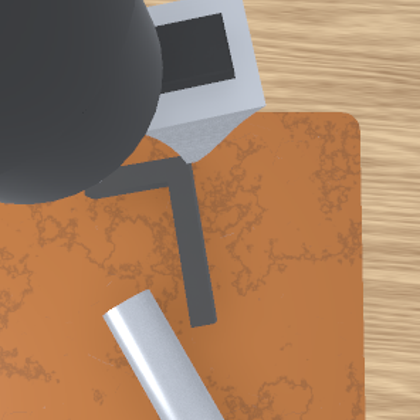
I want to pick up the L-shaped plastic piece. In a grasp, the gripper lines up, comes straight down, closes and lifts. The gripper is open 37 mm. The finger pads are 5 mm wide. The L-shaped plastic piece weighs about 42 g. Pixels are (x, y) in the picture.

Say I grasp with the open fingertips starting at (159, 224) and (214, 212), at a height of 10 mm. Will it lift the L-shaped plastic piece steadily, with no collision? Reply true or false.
true
